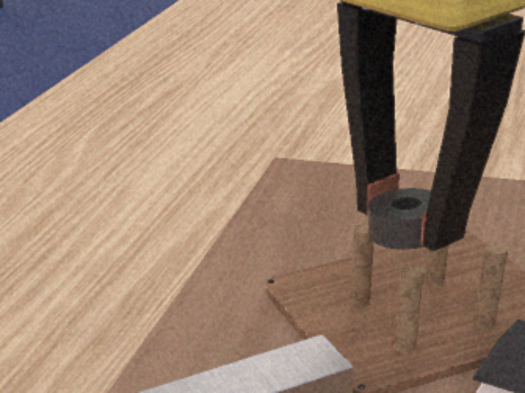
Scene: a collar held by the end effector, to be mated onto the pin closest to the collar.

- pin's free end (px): (412, 270)
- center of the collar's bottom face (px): (406, 232)
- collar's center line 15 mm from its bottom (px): (406, 206)
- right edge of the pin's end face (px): (424, 271)
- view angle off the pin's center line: 59 deg
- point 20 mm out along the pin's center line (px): (415, 239)
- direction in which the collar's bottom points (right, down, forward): [0.15, 0.82, 0.55]
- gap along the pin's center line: 29.3 mm
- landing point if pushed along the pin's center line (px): (402, 279)
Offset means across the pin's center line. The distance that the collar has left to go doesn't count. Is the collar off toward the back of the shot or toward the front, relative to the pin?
Toward the front
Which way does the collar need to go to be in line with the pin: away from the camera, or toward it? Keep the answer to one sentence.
It needs to go away from the camera.
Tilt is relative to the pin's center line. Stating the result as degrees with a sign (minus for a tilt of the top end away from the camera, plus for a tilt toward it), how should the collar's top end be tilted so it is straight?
+2°
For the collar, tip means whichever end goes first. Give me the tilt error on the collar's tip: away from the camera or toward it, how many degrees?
Toward the camera, 2°
